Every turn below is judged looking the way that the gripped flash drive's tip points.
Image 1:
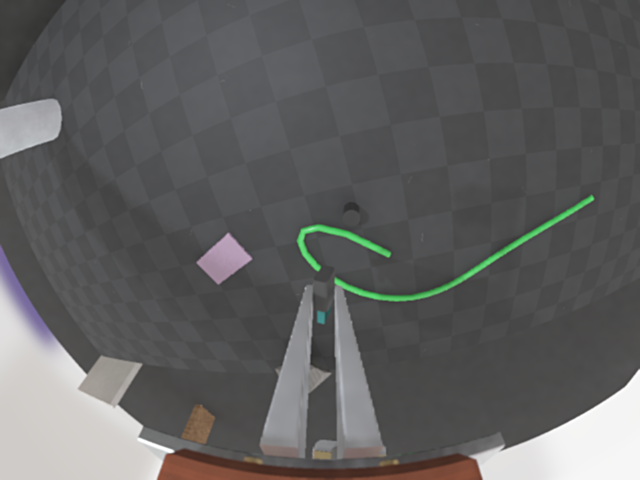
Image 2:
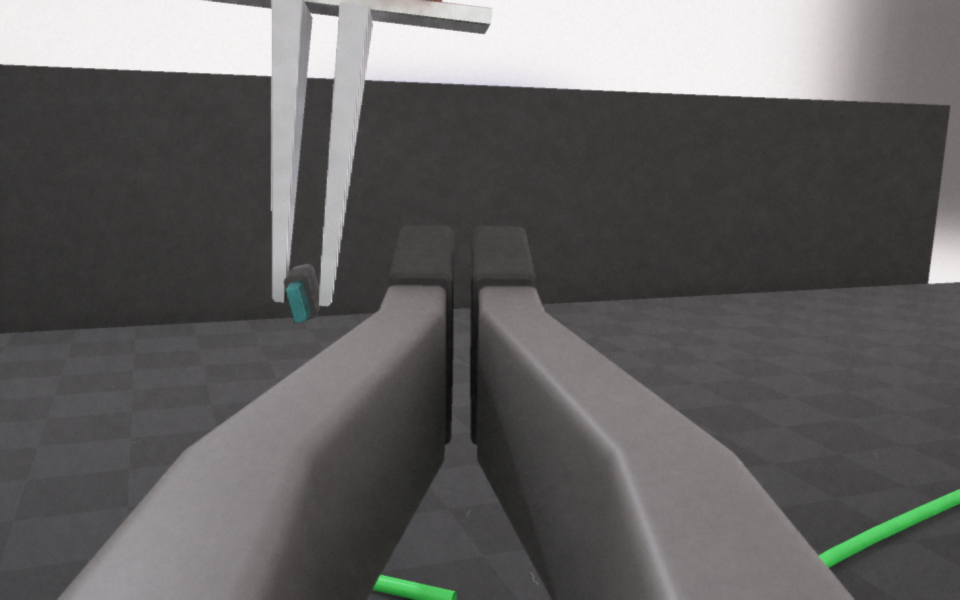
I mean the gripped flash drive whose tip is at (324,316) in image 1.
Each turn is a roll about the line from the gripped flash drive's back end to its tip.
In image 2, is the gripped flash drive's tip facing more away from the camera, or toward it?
toward

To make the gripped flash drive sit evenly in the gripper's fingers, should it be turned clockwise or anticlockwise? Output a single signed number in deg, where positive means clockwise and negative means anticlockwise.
-19
